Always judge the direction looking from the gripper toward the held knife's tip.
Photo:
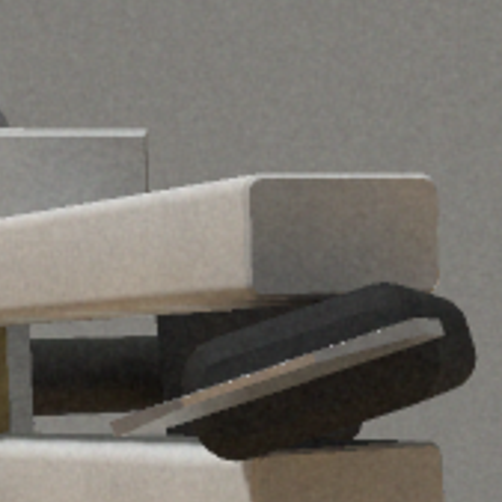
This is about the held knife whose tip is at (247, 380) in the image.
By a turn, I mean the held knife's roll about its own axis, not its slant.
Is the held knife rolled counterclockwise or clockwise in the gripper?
clockwise
